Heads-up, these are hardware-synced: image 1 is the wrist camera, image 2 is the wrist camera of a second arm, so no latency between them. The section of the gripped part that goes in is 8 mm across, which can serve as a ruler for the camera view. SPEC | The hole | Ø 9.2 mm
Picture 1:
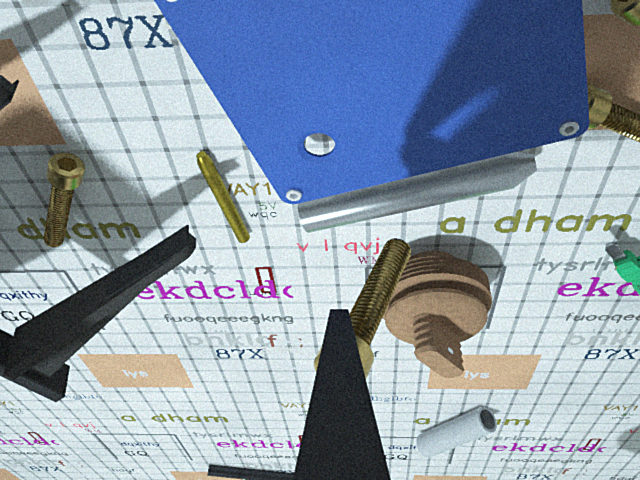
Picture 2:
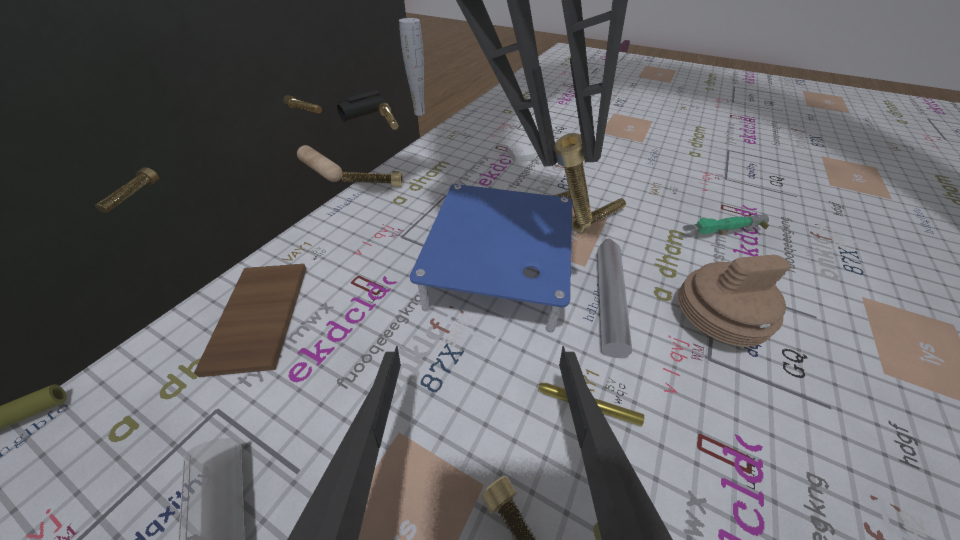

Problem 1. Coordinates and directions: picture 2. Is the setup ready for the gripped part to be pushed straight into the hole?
No. Tilt the gripped part's tail end 18 degrees to the right and 16 degrees further from the camera, pivoting on its leading end. Shift the gripped part 20.1 mm to the left and 18.6 mm nearer to the camera. Then guide it straight in.
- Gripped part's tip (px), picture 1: (397, 248)
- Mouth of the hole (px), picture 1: (319, 147)
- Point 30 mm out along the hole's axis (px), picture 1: (314, 226)
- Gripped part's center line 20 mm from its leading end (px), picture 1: (376, 293)
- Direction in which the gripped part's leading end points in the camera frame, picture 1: [0.37, -0.56, 0.74]
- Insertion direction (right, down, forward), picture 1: [0.04, -0.78, 0.63]
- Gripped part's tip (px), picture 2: (584, 219)
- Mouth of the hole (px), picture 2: (531, 270)
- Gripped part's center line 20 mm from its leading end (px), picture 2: (578, 192)
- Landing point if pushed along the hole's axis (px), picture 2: (573, 255)
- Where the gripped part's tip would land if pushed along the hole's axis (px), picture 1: (394, 184)
